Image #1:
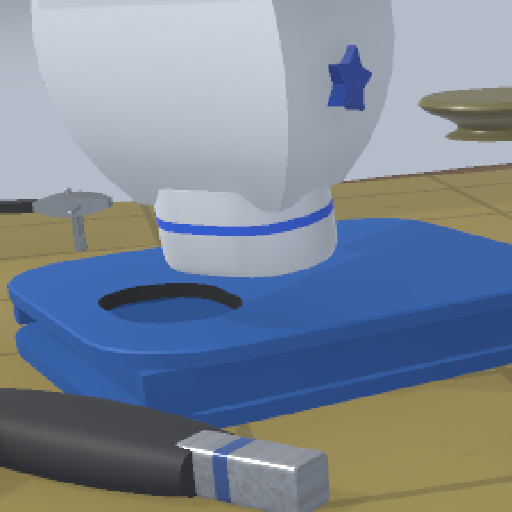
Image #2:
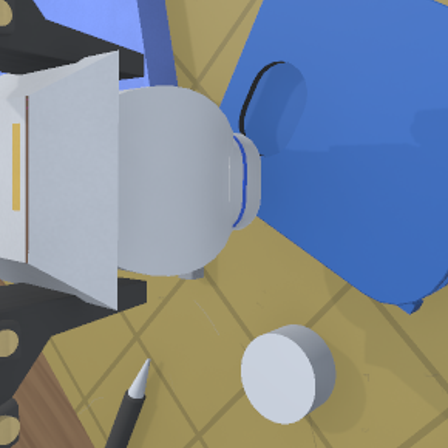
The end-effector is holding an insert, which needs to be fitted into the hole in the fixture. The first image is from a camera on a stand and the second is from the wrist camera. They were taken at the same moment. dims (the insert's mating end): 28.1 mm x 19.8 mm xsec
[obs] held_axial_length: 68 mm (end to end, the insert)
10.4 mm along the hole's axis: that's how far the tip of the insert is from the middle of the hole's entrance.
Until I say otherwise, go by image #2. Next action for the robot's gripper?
Swing the insert's rear end 6° to the near side, pivoting on its tip. Twist it 28° clockwise, as seen from its rear end. Shift the insert 22 mm toward the top of the picture and 3 mm to the near side. Then guide it straight in.
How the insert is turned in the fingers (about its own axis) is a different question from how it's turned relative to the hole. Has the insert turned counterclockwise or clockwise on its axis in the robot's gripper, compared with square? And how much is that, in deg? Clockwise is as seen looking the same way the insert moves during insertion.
Clockwise, 1°
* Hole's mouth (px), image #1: [169, 301]
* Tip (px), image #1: [251, 255]
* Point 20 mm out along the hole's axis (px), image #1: [156, 180]
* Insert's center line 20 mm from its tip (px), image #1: [229, 124]
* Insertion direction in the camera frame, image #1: [0.04, 0.94, 0.34]
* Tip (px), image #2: [237, 181]
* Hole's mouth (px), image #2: [271, 109]
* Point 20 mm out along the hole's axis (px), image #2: [229, 101]
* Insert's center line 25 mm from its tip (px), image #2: [167, 181]
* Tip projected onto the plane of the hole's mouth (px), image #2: [258, 181]
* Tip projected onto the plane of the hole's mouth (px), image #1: [257, 321]
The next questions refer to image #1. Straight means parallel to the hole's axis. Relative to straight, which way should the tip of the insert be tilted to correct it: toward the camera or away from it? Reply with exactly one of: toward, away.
toward
